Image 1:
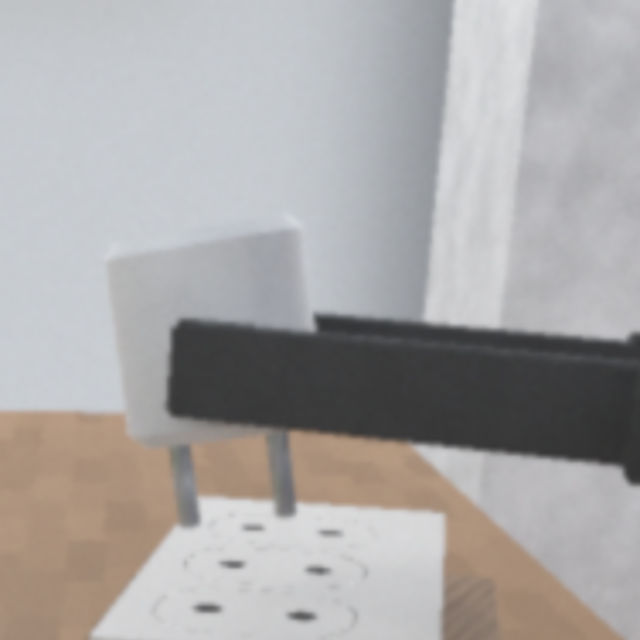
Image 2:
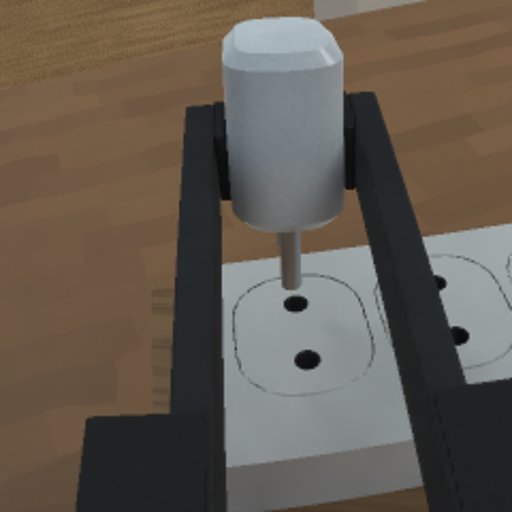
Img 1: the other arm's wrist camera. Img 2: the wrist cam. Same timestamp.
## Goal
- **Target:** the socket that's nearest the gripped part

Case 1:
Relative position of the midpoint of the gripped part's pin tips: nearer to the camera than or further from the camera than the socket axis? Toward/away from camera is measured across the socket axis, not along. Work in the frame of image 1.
nearer
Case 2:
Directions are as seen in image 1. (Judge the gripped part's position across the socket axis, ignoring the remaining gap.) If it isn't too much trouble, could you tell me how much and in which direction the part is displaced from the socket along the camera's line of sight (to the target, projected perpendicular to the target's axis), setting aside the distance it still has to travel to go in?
1.1 mm toward the camera
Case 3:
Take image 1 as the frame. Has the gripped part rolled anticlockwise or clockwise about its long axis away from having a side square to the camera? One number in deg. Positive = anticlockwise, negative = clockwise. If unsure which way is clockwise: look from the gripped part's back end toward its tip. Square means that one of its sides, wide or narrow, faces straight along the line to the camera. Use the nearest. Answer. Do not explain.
-12.7
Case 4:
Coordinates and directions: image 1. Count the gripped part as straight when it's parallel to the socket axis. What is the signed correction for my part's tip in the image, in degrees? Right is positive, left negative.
-10.2°
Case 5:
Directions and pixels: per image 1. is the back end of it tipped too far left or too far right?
left
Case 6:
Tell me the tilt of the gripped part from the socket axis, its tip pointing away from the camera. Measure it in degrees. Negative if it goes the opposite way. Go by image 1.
-3.8
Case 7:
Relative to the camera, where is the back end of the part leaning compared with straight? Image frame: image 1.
Away from the camera
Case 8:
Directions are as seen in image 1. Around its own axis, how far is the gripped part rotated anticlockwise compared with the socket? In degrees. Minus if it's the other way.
-3.6
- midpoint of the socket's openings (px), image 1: (254, 612)
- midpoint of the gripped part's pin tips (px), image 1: (238, 522)
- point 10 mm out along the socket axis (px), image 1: (257, 562)
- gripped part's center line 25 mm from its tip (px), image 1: (221, 389)
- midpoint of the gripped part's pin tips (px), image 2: (288, 264)
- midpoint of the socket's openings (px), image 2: (301, 330)
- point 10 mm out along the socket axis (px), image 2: (299, 301)
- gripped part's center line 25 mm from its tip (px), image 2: (284, 163)
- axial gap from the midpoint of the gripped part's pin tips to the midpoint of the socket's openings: 18.1 mm
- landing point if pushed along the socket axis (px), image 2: (292, 320)
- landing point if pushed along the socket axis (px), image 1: (233, 612)
